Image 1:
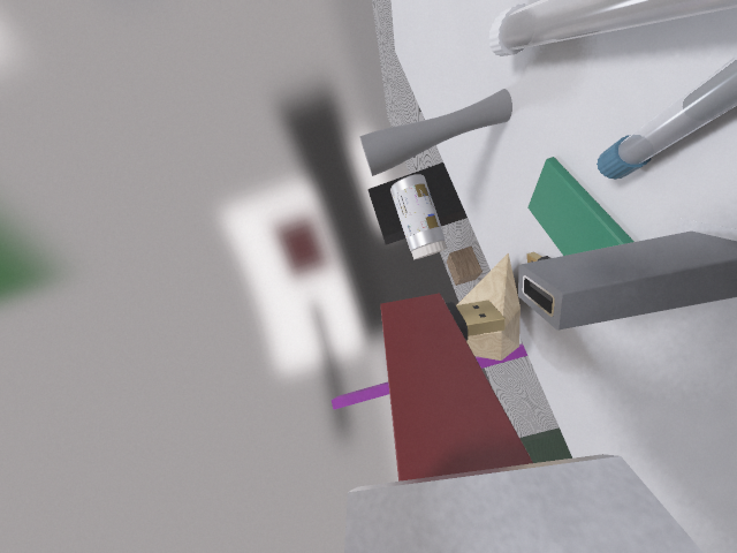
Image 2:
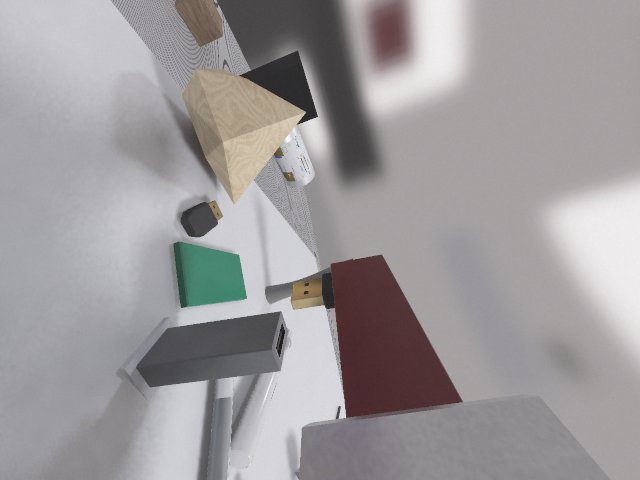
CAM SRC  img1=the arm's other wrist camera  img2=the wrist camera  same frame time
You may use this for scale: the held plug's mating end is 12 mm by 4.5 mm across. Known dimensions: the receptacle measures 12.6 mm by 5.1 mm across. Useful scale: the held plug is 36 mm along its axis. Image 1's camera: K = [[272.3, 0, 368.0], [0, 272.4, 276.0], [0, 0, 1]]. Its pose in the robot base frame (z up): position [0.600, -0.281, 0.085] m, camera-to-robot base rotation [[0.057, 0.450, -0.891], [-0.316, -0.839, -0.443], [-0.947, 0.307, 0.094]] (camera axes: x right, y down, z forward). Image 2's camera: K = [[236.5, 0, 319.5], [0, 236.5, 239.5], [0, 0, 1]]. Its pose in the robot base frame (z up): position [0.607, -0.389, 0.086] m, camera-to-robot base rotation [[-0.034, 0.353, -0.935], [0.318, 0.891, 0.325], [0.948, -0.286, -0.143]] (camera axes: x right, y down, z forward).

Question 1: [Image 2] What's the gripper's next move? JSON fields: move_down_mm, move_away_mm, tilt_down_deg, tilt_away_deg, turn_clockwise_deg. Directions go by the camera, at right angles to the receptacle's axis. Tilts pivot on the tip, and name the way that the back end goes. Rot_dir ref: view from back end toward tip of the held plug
{"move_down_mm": 15.0, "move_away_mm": -0.4, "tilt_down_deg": 0, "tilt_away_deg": -1, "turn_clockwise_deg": 1}

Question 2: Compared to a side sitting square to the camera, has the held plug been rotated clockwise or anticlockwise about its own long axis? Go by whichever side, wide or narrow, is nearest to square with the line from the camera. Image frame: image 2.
Anticlockwise
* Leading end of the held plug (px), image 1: x=497, y=314
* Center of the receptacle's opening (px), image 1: x=537, y=294
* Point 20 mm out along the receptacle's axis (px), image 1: x=464, y=308
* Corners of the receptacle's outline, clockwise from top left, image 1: x=524, y=276, x=553, y=297, x=551, y=314, x=523, y=292
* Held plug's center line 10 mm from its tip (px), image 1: x=466, y=319
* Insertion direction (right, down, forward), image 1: [0.98, -0.19, -0.04]
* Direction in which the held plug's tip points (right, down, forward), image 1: [0.98, -0.18, -0.06]
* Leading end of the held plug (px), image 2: x=293, y=295
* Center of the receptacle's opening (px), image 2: x=280, y=339
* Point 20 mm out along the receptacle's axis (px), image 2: x=333, y=331
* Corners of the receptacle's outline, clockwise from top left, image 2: x=281, y=321, x=285, y=331, x=279, y=358, x=275, y=348
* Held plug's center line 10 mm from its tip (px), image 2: x=318, y=291
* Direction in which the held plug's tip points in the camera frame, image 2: [-0.98, 0.17, 0.07]
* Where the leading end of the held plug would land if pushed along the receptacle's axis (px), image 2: x=277, y=297
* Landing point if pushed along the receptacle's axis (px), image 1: x=516, y=310
